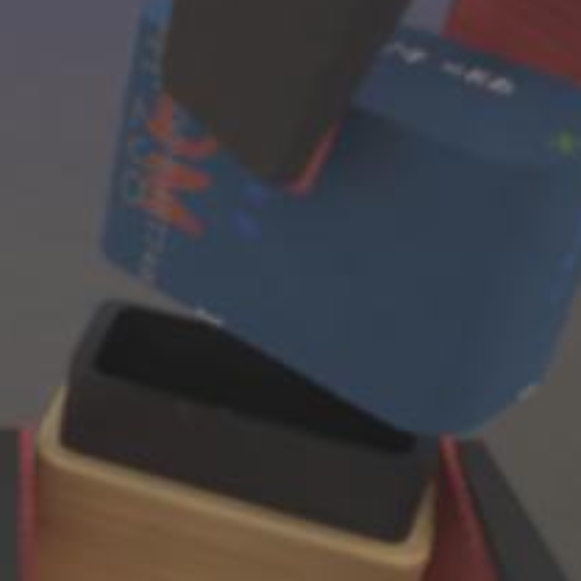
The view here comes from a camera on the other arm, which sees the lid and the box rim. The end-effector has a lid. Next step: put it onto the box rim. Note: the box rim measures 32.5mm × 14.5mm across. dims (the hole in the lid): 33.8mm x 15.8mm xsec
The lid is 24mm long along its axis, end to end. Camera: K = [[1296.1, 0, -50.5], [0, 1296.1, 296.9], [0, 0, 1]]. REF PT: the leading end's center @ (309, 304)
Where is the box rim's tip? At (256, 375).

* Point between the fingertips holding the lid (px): (362, 138)
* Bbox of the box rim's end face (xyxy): [63, 294, 444, 472]
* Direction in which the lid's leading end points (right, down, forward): [-0.08, 0.85, 0.52]
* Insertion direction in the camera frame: [-0.08, 0.85, 0.52]
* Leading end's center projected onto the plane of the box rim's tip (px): (293, 363)
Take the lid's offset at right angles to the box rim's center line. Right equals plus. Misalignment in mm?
3 mm
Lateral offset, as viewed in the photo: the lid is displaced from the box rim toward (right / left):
Right
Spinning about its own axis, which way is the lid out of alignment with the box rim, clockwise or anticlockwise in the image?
It's out clockwise.
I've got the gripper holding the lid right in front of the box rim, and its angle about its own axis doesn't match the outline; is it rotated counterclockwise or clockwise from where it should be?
It's rotated 28° clockwise from where it should be.
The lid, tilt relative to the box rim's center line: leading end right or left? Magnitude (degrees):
0 deg
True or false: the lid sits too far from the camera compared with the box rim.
True
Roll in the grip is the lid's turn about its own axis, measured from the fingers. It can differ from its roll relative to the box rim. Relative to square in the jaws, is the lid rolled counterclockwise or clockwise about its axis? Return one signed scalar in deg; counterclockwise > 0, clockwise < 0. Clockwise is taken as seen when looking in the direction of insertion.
15
